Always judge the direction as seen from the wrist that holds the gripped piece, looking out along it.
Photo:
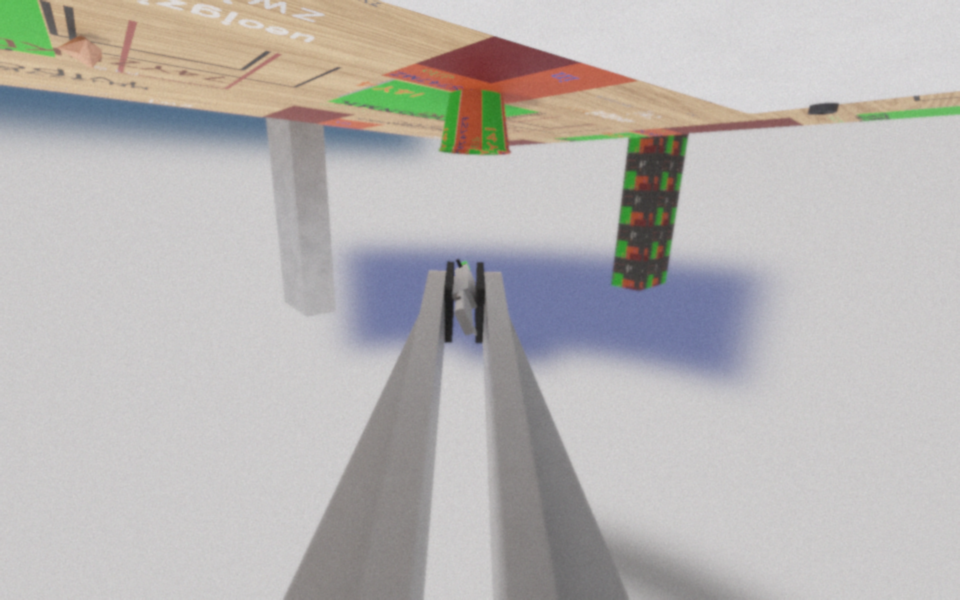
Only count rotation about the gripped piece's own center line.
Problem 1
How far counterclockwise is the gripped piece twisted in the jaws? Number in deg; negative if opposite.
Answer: 25.7
